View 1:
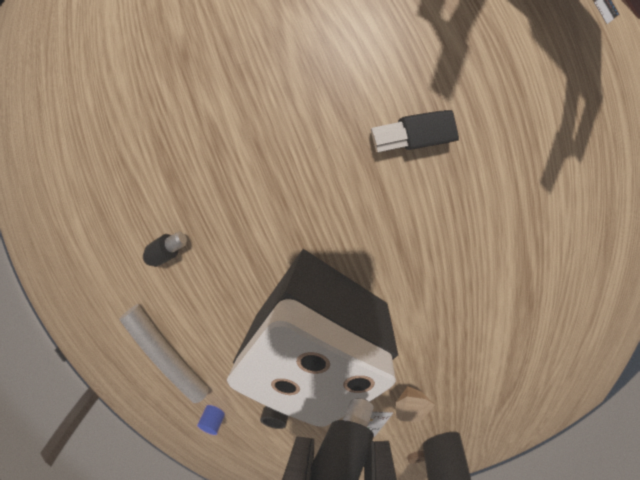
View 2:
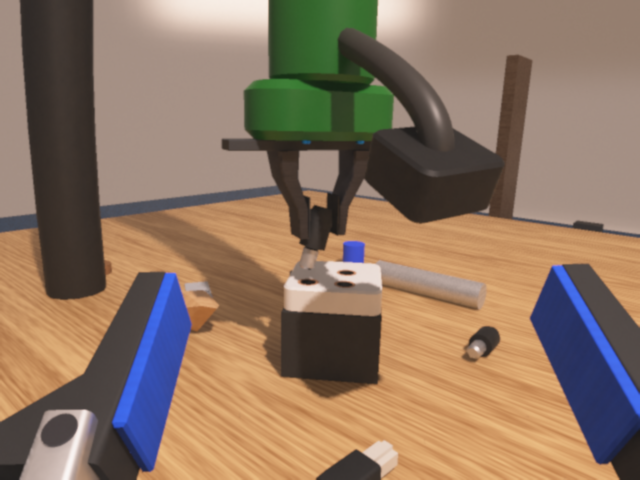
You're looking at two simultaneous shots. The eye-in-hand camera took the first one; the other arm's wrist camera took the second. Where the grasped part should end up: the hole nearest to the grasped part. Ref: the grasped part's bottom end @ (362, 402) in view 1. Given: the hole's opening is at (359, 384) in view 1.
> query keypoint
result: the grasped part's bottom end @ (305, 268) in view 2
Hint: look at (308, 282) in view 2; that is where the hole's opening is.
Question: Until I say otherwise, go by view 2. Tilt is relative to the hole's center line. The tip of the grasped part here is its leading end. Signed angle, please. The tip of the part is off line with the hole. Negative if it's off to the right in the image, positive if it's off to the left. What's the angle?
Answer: 14°

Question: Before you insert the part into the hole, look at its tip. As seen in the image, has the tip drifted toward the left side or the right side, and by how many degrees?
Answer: The left side, 14 degrees

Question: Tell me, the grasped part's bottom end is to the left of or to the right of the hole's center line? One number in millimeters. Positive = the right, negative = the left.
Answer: -1

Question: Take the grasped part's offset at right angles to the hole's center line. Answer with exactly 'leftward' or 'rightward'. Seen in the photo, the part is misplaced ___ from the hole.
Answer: leftward

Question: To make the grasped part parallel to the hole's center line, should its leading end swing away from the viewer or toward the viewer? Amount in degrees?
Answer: 9° away

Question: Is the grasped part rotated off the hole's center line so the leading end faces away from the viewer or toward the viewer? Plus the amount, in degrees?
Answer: 9° toward
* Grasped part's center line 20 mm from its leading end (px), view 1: (346, 444)
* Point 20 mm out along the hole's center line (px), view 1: (359, 424)
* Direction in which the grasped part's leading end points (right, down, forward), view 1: [0.37, -0.36, 0.85]
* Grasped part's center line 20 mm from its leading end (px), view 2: (314, 237)
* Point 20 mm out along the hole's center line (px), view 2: (308, 251)
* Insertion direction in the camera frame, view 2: [-0.02, 0.97, 0.24]
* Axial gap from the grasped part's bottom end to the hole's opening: 9 mm
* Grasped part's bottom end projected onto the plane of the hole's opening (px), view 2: (305, 282)
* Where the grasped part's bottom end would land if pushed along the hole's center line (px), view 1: (362, 385)

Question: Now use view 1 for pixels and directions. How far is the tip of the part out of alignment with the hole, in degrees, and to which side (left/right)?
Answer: 17 degrees, right

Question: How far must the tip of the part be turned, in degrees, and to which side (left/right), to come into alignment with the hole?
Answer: 17 degrees, left
